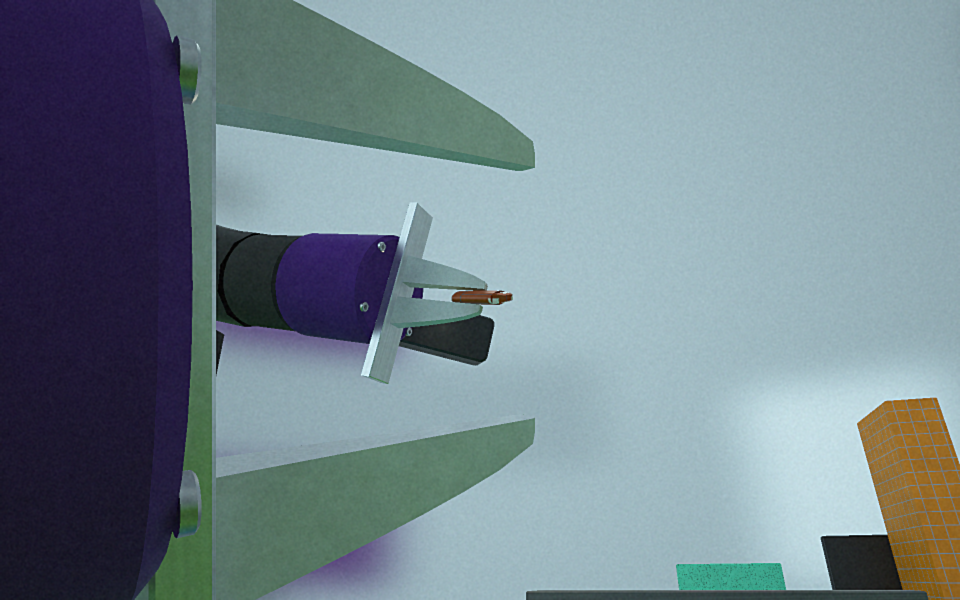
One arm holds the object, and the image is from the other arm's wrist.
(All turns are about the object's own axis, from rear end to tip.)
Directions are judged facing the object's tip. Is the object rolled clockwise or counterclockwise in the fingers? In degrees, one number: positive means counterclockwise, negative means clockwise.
27
